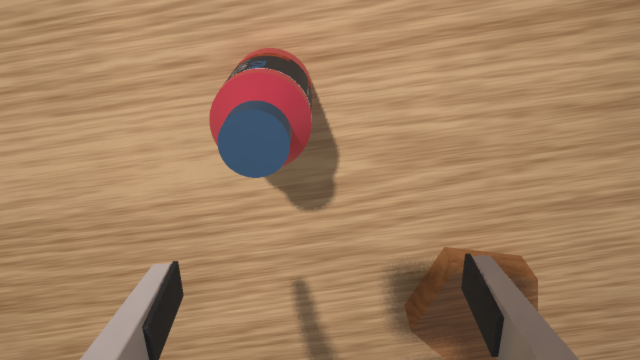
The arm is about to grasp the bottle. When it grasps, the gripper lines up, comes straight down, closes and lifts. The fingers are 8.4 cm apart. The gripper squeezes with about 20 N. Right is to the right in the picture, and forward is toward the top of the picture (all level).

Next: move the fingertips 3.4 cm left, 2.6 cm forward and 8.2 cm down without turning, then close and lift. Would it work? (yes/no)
yes

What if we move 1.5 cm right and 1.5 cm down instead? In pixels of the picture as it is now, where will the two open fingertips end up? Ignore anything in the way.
[237, 250] and [494, 243]
